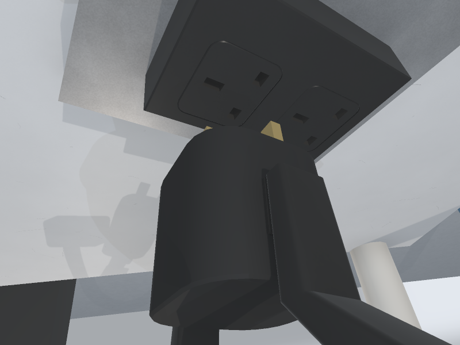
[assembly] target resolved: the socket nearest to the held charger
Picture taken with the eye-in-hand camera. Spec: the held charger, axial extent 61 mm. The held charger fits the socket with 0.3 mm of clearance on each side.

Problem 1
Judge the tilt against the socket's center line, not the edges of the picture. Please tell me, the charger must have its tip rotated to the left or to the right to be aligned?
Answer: To the left.

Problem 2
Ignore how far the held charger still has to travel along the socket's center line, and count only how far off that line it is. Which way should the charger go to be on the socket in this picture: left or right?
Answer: right

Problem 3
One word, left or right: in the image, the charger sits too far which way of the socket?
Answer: left

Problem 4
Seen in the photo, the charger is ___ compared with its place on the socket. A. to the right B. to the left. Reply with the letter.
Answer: B

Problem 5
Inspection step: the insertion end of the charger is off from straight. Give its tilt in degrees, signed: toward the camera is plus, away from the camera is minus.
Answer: -2°

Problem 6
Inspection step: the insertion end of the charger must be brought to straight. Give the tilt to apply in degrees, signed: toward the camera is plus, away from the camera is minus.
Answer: 2°

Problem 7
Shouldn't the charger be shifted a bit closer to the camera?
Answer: No

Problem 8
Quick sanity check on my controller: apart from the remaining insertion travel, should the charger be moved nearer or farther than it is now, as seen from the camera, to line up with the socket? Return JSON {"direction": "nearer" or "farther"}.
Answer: {"direction": "farther"}

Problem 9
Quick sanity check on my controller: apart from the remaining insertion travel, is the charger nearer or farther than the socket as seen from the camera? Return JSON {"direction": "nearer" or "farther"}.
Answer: {"direction": "nearer"}
